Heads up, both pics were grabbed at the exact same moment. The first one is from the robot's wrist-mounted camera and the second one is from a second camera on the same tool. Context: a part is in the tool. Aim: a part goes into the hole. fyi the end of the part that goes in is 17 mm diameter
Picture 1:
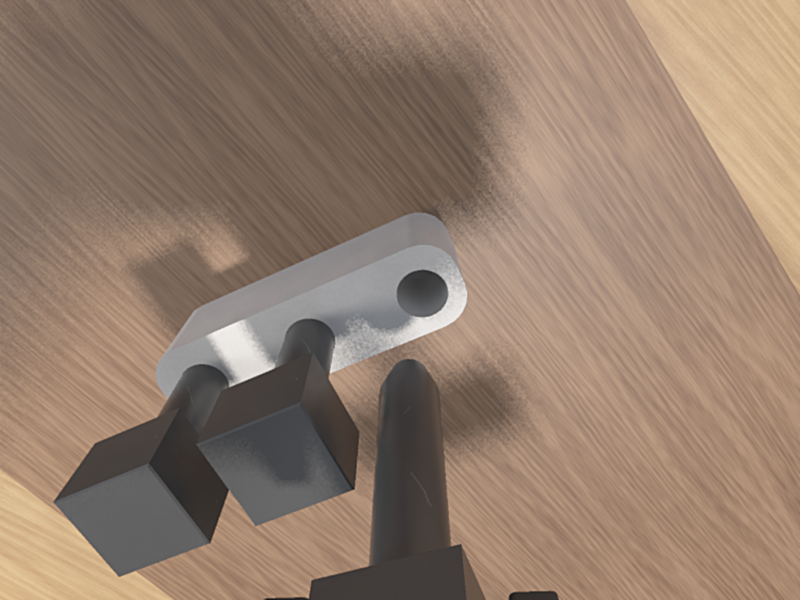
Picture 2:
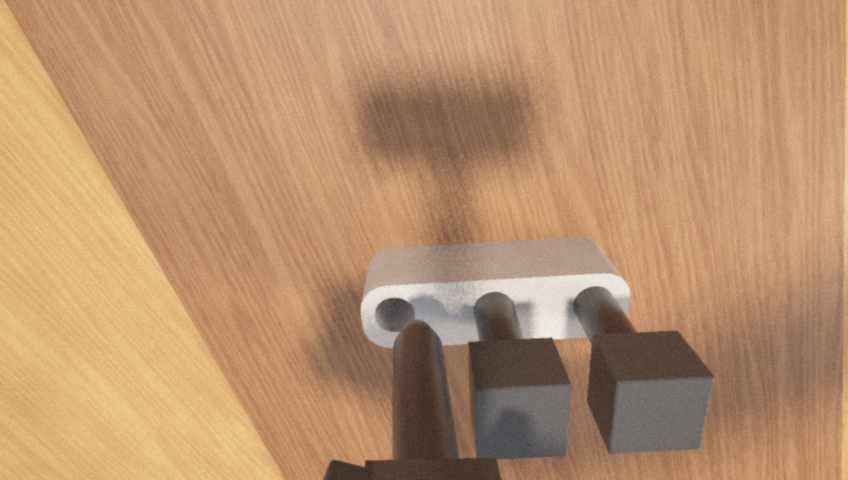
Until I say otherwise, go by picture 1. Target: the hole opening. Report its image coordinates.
(422, 294)
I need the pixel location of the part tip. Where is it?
(409, 374)
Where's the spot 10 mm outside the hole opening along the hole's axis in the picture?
(423, 306)
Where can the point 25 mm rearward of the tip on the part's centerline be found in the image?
(409, 429)
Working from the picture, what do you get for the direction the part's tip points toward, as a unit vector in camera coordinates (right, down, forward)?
[0.01, -0.47, 0.88]
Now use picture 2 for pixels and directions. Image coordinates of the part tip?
(416, 332)
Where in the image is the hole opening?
(394, 315)
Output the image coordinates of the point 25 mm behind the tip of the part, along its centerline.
(419, 372)
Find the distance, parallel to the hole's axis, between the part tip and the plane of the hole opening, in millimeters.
29.0 mm
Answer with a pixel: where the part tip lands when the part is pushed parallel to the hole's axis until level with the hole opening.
(416, 292)
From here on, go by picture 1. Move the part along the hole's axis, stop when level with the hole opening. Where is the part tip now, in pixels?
(407, 330)
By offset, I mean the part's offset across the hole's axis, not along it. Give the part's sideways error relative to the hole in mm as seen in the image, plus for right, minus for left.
-5.9 mm
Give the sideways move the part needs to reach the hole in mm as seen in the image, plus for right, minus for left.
+5.9 mm
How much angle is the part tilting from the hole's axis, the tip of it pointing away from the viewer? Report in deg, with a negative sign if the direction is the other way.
-4
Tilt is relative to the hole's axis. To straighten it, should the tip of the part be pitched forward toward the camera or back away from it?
The tip should be pitched back away from the camera.
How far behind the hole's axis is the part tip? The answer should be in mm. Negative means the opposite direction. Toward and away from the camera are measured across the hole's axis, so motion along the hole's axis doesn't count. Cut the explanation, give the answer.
12.9
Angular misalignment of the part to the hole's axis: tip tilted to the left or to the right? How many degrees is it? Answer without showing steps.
Right, 1°
